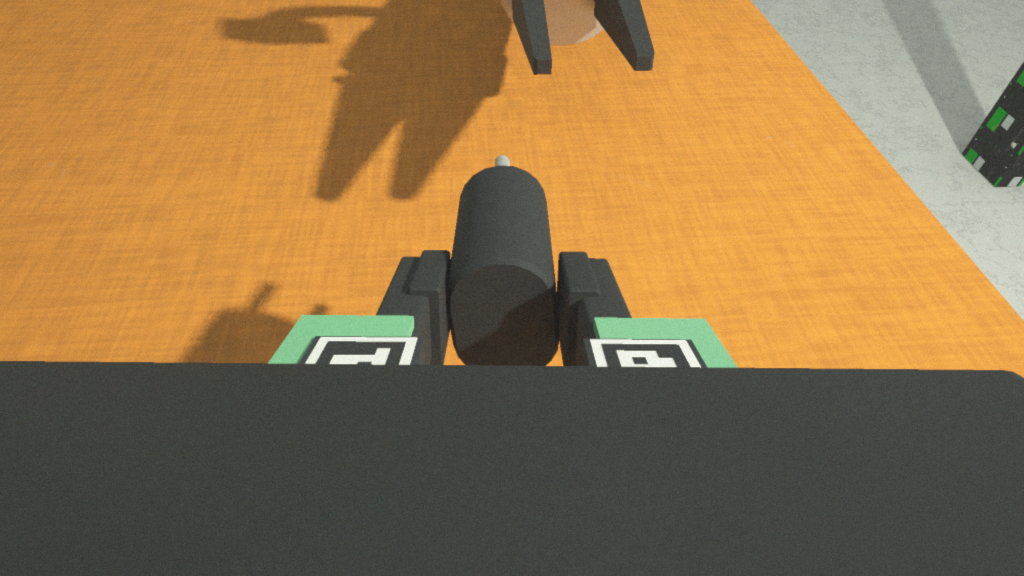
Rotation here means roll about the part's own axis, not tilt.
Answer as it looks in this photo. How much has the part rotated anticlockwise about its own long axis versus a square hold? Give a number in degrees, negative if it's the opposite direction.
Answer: +6
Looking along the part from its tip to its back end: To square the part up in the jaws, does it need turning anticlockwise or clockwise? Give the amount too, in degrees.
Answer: Anticlockwise, 6°
